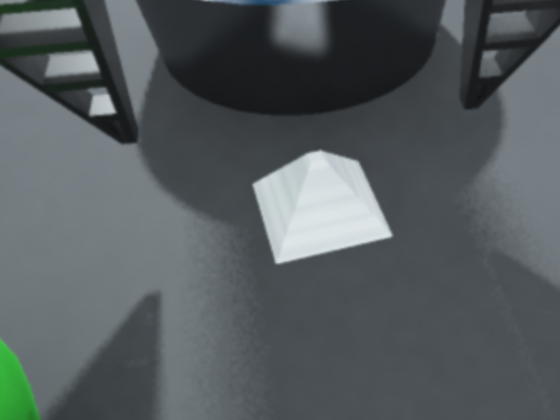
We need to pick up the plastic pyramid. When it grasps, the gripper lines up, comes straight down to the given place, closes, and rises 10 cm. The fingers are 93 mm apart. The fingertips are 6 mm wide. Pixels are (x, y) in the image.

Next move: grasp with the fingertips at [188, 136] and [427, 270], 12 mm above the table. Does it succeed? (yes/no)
no
